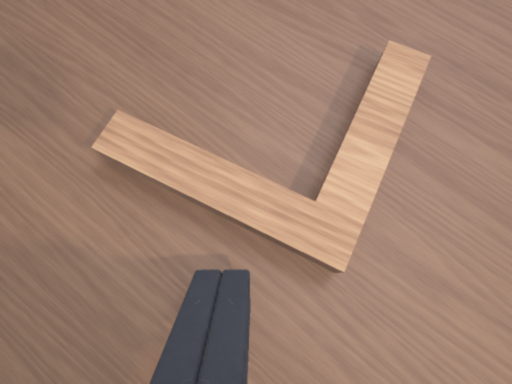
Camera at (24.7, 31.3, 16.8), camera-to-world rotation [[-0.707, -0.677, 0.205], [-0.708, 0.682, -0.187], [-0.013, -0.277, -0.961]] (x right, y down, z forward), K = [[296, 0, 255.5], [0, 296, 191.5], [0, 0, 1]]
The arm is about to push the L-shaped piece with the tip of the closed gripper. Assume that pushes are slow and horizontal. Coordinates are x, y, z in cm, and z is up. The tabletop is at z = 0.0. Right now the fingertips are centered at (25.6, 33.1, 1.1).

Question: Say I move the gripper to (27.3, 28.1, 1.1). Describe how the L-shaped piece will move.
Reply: It slides along with almost no turn.

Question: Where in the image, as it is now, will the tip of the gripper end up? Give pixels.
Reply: (268, 198)
